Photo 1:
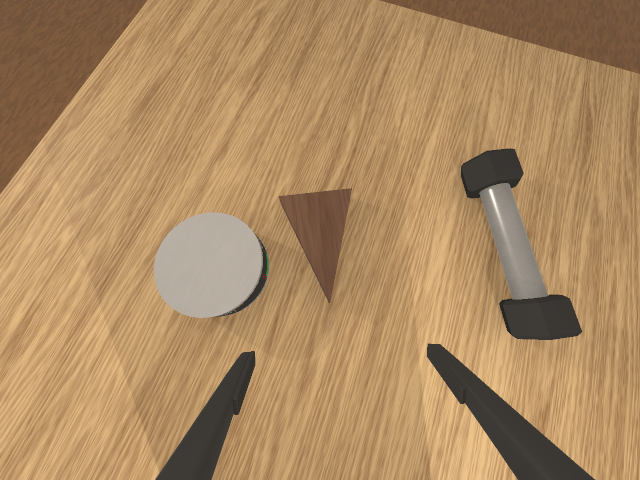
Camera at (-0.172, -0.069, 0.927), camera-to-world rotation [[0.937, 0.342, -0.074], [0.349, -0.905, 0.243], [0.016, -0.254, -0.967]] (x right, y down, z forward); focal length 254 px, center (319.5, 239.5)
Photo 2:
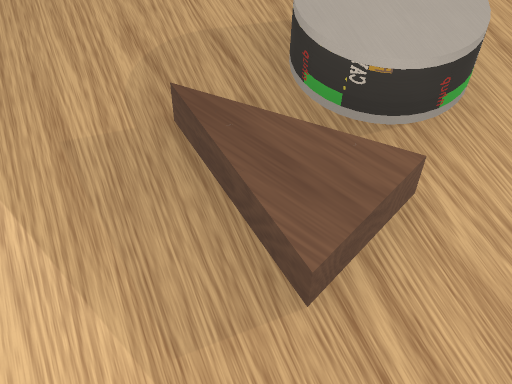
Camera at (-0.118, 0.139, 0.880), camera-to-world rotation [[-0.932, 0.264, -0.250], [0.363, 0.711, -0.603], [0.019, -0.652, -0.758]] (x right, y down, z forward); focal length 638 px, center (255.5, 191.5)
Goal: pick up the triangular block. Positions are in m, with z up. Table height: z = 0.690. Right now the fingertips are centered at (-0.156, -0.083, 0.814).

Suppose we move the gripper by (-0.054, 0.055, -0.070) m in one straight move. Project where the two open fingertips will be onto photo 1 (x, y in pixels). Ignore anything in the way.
(240, 236) and (335, 233)

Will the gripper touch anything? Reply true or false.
false

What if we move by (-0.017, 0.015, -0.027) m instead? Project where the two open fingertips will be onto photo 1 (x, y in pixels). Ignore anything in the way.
(249, 306) and (381, 301)

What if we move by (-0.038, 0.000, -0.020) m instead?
(195, 320) and (337, 315)

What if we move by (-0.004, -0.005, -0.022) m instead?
(253, 356) and (397, 350)

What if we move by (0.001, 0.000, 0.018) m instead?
(245, 369) and (451, 360)
